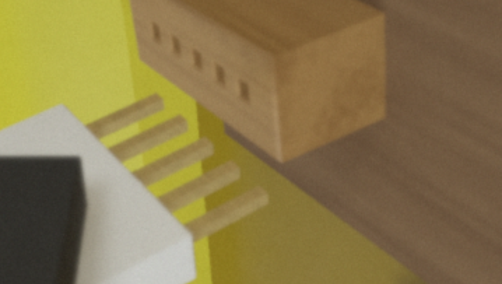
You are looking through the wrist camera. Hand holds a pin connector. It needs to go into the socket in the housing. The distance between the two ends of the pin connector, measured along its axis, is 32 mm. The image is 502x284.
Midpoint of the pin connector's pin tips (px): (209, 145)
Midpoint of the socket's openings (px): (195, 59)
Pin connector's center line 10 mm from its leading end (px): (132, 182)
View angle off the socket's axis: 65.8°
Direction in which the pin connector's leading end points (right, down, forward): [0.82, -0.44, 0.37]
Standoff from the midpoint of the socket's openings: 5.7 mm
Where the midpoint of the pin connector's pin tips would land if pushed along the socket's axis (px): (252, 127)
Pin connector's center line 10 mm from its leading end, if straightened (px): (130, 178)

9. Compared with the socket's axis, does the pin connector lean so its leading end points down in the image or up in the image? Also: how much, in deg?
3.0° up

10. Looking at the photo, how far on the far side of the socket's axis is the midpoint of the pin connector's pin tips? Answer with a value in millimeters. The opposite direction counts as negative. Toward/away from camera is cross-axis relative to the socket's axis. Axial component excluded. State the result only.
-7.6

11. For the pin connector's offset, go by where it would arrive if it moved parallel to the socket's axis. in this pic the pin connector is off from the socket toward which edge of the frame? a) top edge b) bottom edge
b

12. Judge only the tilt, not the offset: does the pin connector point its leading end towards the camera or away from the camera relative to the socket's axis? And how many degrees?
0.5° away

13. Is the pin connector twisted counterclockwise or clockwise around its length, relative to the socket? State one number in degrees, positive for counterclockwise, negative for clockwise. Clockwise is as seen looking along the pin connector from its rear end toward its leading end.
-8.9

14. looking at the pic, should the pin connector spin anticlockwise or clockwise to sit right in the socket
anticlockwise
